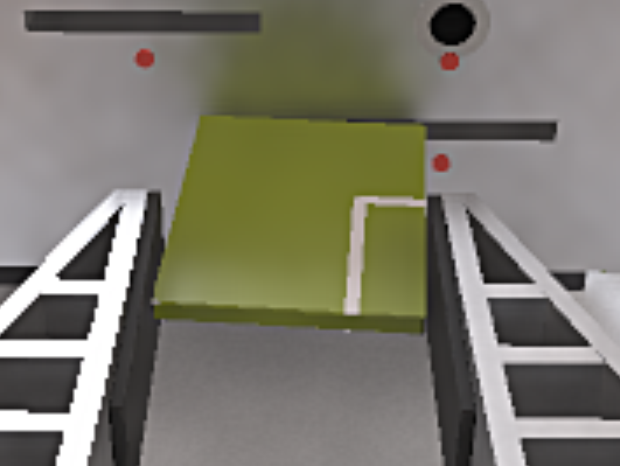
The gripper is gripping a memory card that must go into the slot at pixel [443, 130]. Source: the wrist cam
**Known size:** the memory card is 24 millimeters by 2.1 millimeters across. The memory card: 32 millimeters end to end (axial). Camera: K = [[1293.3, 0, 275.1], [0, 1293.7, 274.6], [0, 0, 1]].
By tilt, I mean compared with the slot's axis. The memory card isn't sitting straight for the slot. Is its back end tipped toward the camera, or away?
Away

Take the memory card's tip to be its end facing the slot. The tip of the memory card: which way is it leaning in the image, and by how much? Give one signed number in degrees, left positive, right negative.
-5°

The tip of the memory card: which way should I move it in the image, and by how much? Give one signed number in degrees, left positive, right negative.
5°

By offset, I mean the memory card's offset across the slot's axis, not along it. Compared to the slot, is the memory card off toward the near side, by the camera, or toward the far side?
Toward the near side, 2.6 mm.

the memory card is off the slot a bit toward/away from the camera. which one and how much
toward, 2.6 mm

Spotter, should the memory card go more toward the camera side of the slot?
No

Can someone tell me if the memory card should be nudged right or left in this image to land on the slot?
It should be nudged right.
